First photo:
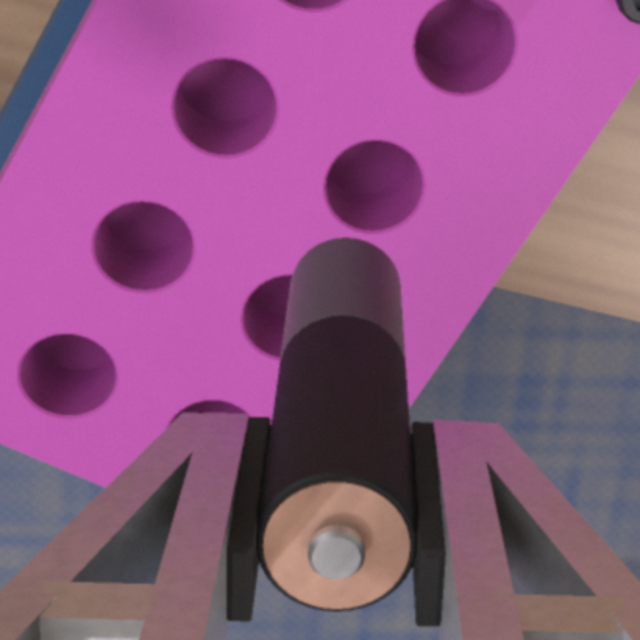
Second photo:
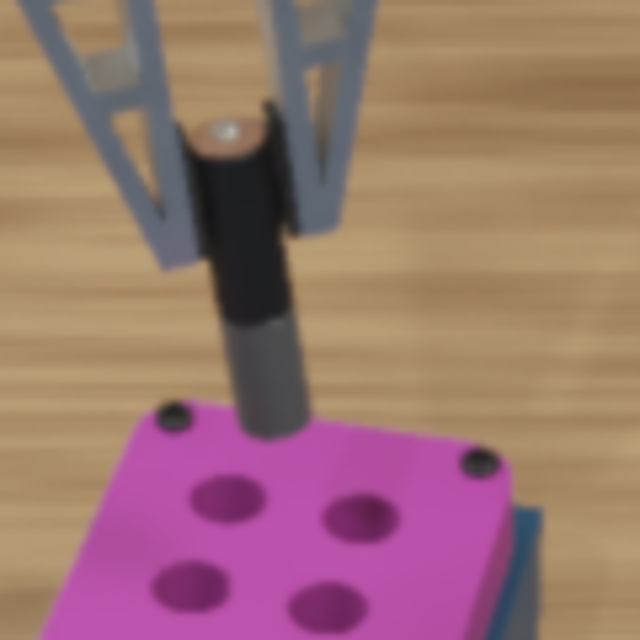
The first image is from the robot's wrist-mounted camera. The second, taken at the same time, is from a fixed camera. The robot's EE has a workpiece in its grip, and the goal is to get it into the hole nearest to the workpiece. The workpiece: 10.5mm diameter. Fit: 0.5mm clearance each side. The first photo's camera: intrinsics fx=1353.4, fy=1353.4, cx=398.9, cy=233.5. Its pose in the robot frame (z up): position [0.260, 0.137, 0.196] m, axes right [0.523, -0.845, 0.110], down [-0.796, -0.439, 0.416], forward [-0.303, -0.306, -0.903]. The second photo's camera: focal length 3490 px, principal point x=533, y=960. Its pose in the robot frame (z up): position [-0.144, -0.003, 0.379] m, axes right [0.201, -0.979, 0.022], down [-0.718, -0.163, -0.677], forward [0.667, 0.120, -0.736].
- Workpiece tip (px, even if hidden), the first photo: x=345, y=287
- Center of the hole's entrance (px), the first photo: x=374, y=187
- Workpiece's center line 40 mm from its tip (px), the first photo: x=337, y=513
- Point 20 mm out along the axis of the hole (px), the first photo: x=392, y=260
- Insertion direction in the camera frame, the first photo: [-0.11, -0.42, 0.90]
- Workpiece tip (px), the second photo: x=275, y=420
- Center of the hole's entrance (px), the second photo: x=328, y=606
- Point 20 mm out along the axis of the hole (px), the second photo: x=325, y=497
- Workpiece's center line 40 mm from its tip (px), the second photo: x=231, y=162
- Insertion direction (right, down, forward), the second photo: [-0.02, 0.68, 0.74]
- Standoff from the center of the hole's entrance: 32.2 mm
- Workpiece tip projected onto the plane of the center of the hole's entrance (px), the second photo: x=282, y=600
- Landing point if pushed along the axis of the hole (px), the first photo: x=325, y=162
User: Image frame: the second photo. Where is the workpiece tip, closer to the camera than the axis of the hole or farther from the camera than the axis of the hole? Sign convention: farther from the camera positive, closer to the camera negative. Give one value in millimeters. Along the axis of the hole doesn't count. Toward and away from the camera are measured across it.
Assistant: 1.6
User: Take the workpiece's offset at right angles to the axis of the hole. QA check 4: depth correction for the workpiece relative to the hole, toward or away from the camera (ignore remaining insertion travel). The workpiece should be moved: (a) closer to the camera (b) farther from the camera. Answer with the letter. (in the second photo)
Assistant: a
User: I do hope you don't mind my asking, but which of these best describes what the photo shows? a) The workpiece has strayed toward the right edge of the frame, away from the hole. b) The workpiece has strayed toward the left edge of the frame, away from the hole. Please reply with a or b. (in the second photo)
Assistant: b
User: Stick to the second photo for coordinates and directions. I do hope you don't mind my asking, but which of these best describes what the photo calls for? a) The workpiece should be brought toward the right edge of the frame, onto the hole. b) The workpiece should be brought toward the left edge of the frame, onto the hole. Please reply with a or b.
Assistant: a
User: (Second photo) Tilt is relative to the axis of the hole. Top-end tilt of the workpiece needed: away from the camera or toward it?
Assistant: The top end needs tilting 3° toward the camera.
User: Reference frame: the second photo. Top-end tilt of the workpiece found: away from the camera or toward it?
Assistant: The top end is tilted 3° away from the camera.
